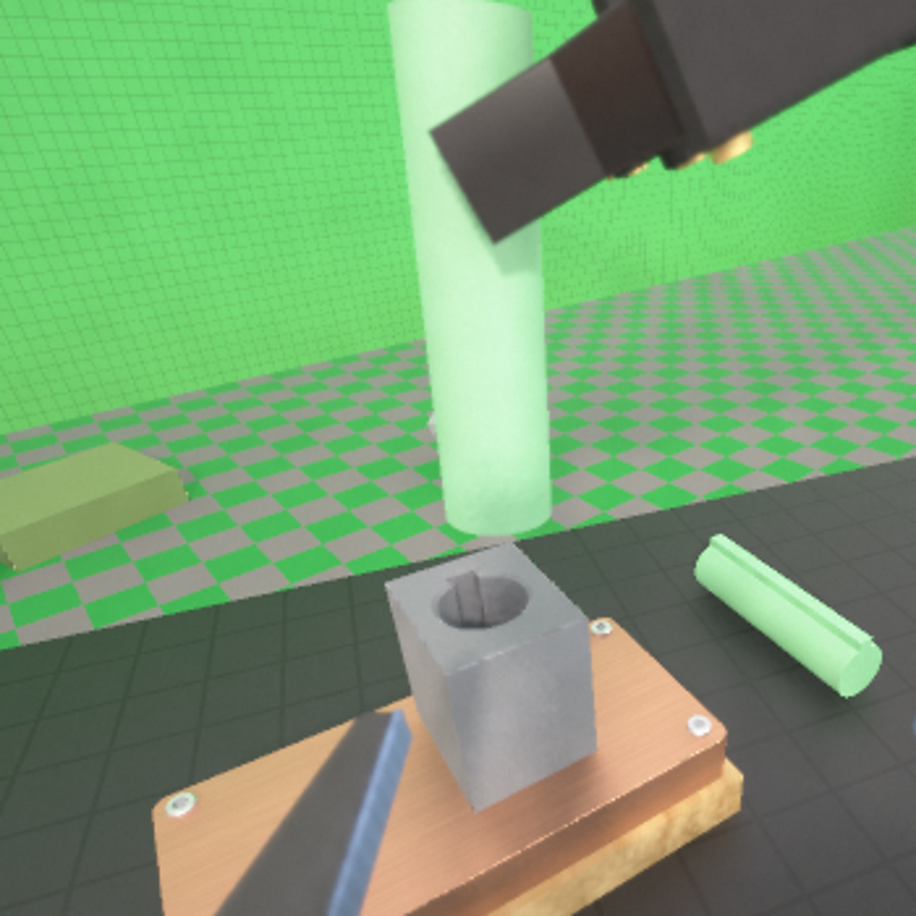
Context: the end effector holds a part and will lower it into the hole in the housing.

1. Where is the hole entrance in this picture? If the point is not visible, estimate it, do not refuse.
[482, 598]
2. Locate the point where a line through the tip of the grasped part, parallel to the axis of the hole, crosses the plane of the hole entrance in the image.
[516, 637]
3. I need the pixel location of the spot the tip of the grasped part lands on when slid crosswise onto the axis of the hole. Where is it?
[462, 479]
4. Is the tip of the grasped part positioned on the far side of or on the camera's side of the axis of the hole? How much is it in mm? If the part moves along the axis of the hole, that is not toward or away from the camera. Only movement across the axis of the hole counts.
camera's side, 14.1 mm
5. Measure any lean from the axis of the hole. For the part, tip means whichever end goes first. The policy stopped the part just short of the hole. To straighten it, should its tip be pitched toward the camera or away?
Its tip should be pitched away from the camera.
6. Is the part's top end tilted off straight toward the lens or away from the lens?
Away from the lens, 4 degrees.
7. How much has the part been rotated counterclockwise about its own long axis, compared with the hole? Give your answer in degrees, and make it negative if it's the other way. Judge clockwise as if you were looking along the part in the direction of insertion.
-2
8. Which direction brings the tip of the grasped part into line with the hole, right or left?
left
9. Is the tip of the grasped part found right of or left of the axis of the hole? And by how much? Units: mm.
right, 5.3 mm
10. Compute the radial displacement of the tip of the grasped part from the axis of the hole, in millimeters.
15.0 mm
